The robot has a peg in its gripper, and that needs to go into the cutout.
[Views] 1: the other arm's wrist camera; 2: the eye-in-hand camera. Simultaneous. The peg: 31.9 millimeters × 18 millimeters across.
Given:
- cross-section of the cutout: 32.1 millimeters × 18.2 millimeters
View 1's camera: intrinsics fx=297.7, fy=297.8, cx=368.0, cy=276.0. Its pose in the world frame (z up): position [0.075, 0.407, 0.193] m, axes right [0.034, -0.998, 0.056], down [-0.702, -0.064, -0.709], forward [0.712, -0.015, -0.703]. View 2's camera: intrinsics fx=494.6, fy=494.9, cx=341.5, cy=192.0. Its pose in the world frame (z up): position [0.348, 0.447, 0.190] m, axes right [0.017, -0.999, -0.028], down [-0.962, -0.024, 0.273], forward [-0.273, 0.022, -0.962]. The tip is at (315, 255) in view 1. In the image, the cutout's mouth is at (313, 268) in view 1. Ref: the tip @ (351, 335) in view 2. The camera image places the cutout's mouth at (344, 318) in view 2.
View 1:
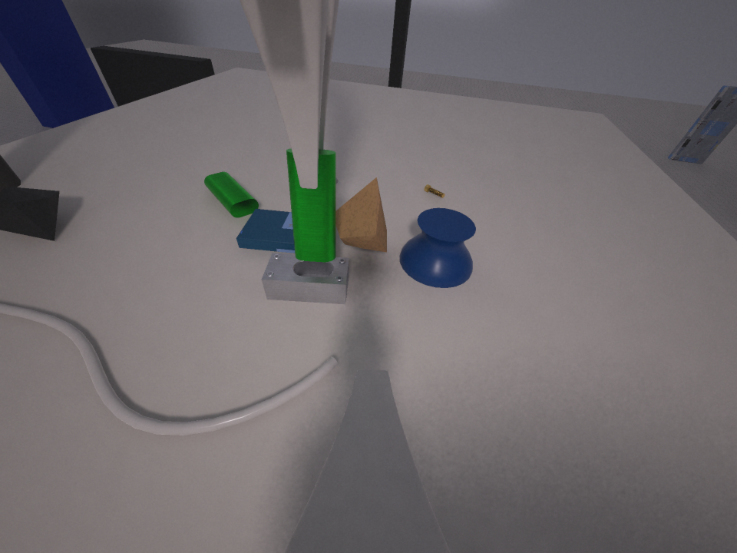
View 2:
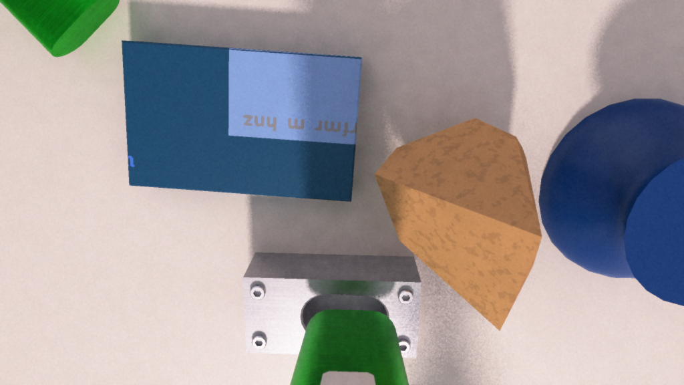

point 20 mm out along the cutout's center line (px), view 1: (311, 249)
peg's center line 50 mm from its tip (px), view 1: (313, 193)
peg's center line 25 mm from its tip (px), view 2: (350, 364)
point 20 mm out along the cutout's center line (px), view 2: (343, 348)
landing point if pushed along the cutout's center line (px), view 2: (351, 316)
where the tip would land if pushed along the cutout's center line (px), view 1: (316, 267)
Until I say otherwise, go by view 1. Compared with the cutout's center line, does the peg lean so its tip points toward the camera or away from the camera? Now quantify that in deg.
toward, 12°
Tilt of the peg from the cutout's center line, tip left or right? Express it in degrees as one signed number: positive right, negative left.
-2
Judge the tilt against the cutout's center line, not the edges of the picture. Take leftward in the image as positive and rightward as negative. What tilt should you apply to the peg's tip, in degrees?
-2°
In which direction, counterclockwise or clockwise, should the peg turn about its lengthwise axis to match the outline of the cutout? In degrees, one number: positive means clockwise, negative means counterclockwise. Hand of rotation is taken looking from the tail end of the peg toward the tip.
0
